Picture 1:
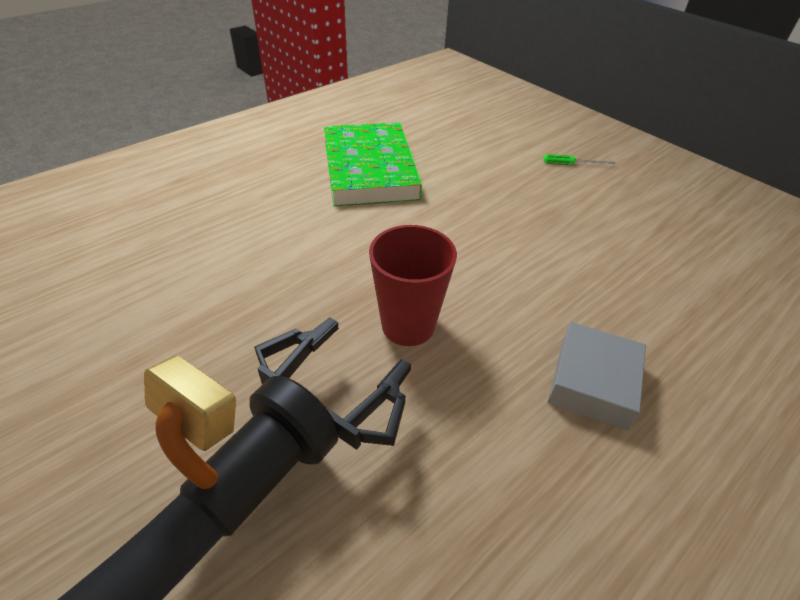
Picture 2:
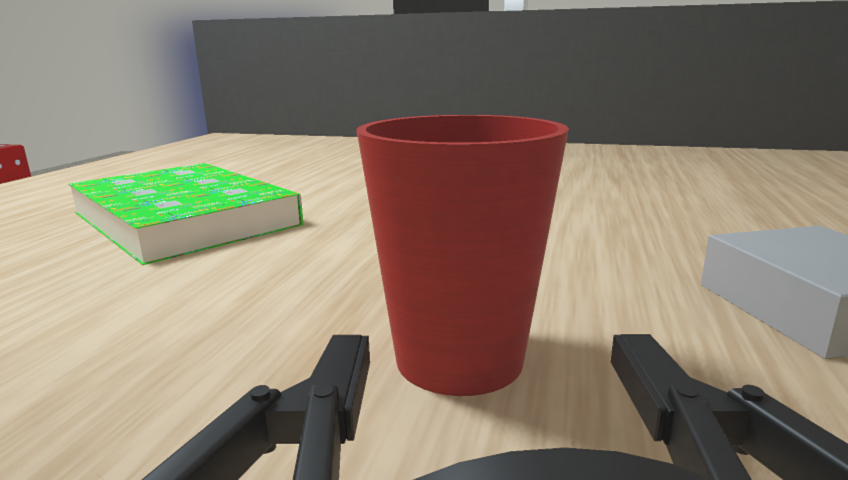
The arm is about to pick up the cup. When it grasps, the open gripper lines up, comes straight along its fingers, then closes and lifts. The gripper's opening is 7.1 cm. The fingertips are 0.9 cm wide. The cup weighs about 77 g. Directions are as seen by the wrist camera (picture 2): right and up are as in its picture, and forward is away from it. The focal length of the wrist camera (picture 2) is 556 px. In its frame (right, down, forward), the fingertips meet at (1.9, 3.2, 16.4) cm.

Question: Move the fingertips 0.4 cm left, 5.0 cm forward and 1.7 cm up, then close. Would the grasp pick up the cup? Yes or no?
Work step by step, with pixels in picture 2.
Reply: Open fingertips: (371, 279) and (555, 279)
Their height above the table: 4.9 cm
Way in: clear.
The fingers overlap it by 1.2 cm from their tips.
They meet a corner or a slope.
That's too steep for friction to hold.
Answer: No
